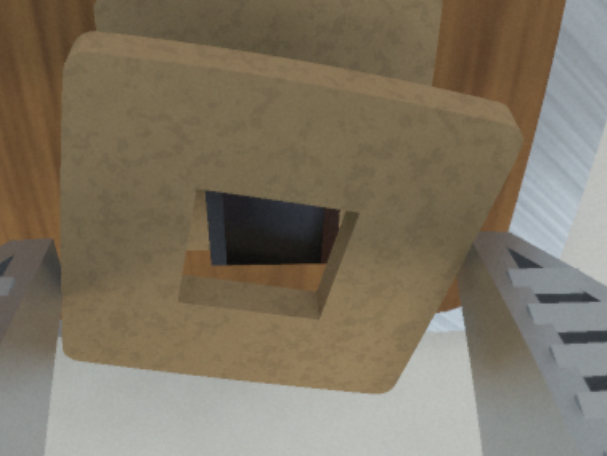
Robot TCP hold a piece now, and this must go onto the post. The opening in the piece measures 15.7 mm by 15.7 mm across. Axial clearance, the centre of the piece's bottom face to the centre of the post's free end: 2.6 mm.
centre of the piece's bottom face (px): [262, 231]

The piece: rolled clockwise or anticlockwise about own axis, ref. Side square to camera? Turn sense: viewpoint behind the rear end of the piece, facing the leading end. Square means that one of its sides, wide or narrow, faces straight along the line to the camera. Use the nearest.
clockwise
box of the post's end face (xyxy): [222, 189, 325, 265]

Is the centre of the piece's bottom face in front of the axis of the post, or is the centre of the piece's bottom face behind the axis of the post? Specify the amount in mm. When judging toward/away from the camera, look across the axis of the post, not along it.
in front, 2.0 mm
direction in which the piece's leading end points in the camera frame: [0.01, -0.72, 0.69]

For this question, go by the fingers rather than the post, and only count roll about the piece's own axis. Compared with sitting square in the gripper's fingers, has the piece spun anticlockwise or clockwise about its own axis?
clockwise
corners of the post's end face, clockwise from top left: [222, 191], [325, 189], [321, 263], [226, 265]
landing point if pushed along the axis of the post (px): [262, 215]
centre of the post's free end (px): [274, 229]

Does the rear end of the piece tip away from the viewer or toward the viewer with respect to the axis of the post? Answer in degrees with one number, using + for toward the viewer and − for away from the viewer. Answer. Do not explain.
0

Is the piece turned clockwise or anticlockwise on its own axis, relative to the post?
clockwise
